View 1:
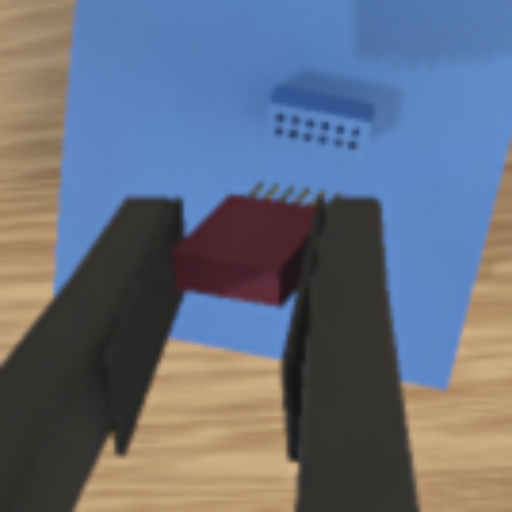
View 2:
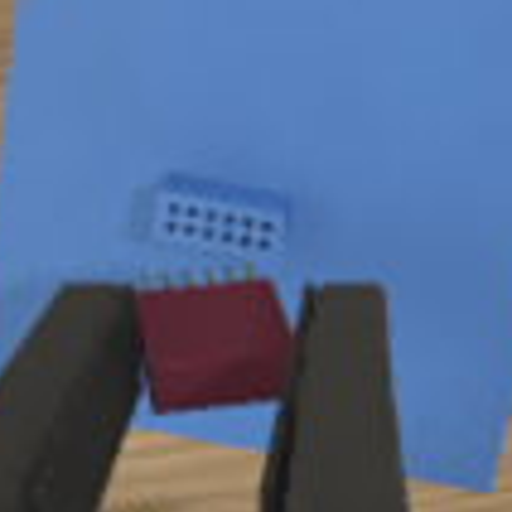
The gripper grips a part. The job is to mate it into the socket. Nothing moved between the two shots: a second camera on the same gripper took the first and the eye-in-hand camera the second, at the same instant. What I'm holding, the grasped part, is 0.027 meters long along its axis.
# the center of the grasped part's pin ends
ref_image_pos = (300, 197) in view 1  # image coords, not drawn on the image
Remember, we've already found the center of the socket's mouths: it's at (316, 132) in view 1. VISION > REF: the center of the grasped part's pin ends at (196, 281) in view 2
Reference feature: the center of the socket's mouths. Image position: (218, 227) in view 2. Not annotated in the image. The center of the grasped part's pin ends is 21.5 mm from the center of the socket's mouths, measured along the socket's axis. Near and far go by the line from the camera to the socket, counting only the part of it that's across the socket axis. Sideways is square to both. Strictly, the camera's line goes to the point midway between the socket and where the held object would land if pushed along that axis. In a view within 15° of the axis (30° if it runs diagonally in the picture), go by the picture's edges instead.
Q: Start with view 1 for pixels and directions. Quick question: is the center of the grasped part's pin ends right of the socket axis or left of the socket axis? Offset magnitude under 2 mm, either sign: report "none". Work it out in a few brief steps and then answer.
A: Tip at (300, 197), socket at (316, 132)
Gap along the axis ≈ 21.5 mm
Pushed straight in, it lands at (315, 137)
Its miss has a component of 0.2 px left
Scale that way ≈ 5.96 px/mm
Offset = 0.2 / 5.96 = 0.0 mm
=> none

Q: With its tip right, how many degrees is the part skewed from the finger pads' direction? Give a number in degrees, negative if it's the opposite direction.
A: +16

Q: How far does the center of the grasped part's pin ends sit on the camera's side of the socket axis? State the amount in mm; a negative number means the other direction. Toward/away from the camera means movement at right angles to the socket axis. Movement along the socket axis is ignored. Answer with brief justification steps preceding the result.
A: View 1: tip at (300, 197), socket at (316, 132)
View 2: tip at (196, 281), socket at (218, 227)
Let g be the gap along the axis, d the offset away from view 1's camera, and s the offset to the right in view 1
s ≈ 0.0 mm
In view 1 it looks 10.3 mm out along the axis: 0.43 g + 0.9 d = 10.3
In view 2 it looks 7.1 mm out along the axis: 0.37 g - 0.92 d + 0.13 s = 7.1
Solving: g = 21.8 mm, d = 1.0 mm
=> -1.0

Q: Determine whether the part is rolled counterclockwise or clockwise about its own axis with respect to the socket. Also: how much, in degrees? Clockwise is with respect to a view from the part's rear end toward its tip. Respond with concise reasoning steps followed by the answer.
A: Across its tip, its midline runs from (262, 192) to (339, 202)
Matched to the socket, that would run from (262, 184) to (338, 210)
So it's rolled about 12° counterclockwise
=> 12 degrees counterclockwise

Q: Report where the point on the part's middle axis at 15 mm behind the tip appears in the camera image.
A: (261, 240)

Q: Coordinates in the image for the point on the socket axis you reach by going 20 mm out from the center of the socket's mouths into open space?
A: (302, 187)

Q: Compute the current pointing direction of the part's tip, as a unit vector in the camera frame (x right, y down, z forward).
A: [0.27, -0.38, 0.88]

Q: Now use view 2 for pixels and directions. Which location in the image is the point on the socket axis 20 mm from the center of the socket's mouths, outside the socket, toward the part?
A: (196, 283)

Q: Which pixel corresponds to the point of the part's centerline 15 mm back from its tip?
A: (211, 334)

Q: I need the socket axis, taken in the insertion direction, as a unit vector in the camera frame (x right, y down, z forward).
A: [-0.01, -0.34, 0.94]

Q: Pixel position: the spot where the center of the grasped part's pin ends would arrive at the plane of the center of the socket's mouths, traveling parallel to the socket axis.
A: (220, 220)
